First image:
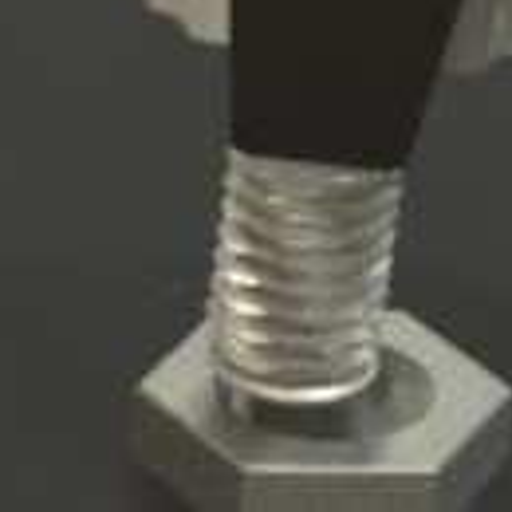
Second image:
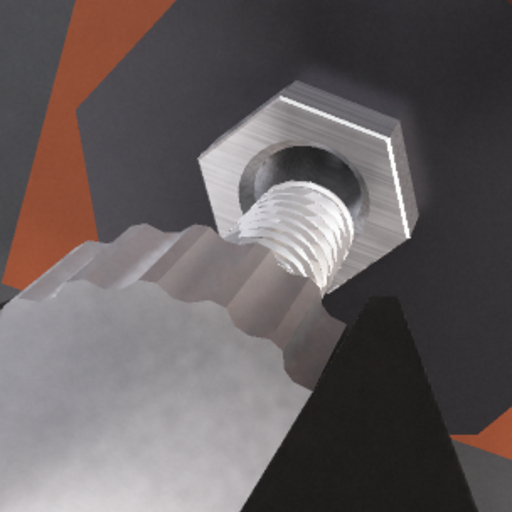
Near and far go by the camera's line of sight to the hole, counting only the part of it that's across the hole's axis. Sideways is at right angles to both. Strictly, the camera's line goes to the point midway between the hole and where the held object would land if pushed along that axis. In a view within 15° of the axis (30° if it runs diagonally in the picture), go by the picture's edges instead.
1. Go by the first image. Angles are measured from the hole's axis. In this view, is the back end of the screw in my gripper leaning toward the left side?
No
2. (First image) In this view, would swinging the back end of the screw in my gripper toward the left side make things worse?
No
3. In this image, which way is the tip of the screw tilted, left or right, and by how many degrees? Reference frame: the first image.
Left, 3 degrees
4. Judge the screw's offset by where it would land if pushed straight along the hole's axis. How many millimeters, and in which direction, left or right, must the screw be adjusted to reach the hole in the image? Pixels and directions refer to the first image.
3.4 mm, right
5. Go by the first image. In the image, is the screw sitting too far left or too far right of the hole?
Left
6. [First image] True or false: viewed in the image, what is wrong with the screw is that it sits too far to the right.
False
